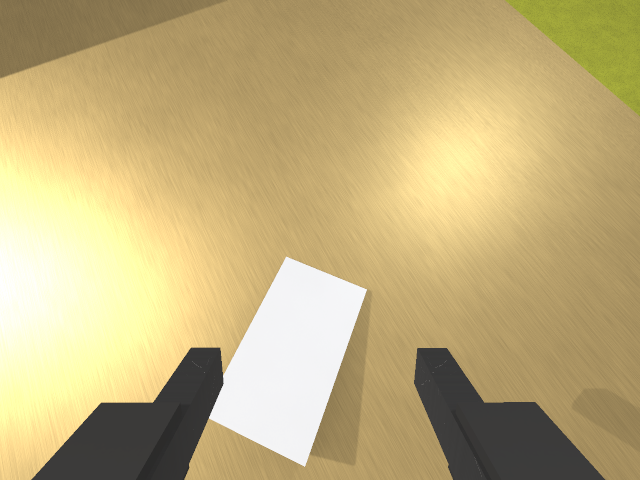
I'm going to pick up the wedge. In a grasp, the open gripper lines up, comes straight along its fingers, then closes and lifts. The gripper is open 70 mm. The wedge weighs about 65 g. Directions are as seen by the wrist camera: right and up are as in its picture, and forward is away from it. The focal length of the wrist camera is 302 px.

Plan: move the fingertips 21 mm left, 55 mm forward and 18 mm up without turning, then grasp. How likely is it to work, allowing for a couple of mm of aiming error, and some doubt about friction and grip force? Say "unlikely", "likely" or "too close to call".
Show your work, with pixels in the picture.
Open fingertips: (217, 289) and (344, 289)
Their height above the table: 39 mm
Way in: clear.
Between the pads: nothing. They close 34 mm to the side of it.
Answer: unlikely

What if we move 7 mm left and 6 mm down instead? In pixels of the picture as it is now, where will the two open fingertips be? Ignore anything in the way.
(205, 379) and (395, 379)

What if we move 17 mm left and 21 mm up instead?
(177, 305) and (367, 305)

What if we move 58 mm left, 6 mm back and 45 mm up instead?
(51, 241) and (252, 241)
